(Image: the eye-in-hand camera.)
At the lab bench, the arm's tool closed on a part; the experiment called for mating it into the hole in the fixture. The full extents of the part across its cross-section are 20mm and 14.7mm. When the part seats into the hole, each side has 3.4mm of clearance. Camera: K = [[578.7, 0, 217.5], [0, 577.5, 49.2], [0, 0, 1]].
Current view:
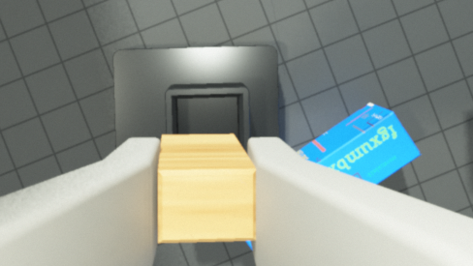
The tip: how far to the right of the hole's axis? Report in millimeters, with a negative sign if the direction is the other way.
-3.4
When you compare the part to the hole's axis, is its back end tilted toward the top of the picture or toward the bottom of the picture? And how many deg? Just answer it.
0 deg
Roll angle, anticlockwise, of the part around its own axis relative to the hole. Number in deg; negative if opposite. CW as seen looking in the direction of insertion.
-2
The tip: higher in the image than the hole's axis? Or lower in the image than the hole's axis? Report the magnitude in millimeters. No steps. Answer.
higher, 1.5 mm
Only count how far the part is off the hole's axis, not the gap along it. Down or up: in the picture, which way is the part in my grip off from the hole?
up
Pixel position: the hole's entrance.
(208, 123)
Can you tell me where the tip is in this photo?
(197, 160)
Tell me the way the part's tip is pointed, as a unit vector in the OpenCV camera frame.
[-0.08, -0.01, 1.00]
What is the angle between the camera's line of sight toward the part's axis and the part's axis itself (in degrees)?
12 deg
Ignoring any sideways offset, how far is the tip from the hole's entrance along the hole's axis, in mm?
Hard to tell when looking along the axis: about 70 to 96 mm. A look from the side would help.
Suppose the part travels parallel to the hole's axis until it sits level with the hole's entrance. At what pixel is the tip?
(199, 120)
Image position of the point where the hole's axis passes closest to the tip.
(209, 165)
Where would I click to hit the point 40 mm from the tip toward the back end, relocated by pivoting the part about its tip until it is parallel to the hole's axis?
(195, 199)
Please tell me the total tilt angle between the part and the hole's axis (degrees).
3 deg
